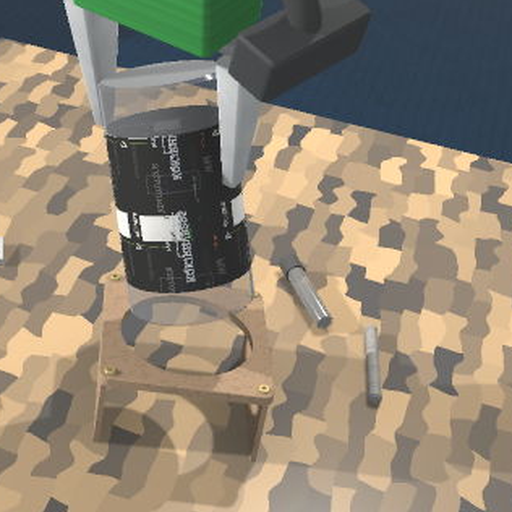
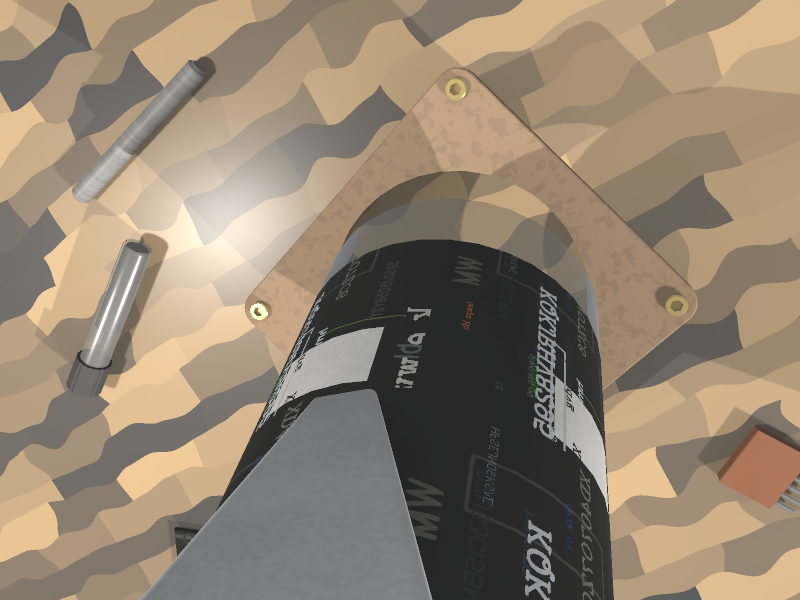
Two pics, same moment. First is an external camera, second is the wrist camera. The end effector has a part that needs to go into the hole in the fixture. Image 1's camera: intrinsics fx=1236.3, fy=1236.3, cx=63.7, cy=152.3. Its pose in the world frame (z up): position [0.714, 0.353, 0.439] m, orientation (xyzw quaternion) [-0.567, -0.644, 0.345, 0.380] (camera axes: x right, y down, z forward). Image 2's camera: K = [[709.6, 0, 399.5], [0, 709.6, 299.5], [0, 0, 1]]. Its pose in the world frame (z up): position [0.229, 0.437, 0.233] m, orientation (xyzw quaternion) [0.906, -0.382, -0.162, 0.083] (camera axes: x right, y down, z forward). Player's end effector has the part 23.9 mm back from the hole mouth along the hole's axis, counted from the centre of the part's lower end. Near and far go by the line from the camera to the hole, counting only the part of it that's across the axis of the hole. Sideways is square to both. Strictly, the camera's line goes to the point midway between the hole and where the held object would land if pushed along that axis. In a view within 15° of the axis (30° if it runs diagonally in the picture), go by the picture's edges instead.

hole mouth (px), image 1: (186, 333)
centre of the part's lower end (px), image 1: (192, 303)
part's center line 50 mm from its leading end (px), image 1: (180, 212)
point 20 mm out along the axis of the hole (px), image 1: (192, 303)
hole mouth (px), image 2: (456, 301)
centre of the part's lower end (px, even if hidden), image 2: (458, 314)
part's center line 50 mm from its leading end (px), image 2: (425, 476)
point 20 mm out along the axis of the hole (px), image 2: (443, 322)
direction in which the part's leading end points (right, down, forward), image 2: [0.19, -0.59, 0.78]
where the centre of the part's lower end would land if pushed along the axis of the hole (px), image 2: (471, 288)
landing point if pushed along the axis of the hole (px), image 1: (185, 339)
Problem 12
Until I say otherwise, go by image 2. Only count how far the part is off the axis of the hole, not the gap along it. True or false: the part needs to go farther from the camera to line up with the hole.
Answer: True
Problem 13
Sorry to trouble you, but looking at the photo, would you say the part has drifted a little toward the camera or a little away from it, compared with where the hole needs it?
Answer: toward
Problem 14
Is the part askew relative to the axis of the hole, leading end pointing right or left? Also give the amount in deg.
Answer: left, 10°
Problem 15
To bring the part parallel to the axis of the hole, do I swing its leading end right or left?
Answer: right
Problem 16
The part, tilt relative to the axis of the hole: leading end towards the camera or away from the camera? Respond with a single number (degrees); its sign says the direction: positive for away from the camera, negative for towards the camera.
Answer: -18
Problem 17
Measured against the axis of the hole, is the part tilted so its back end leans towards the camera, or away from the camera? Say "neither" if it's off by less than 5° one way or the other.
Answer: away
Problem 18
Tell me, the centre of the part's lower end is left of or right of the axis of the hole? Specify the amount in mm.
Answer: right, 2 mm
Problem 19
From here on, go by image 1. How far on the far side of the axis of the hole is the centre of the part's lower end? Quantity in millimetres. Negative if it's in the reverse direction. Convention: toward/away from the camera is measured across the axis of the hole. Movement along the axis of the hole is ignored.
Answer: -6
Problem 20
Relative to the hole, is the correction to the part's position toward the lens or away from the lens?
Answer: Away from the lens
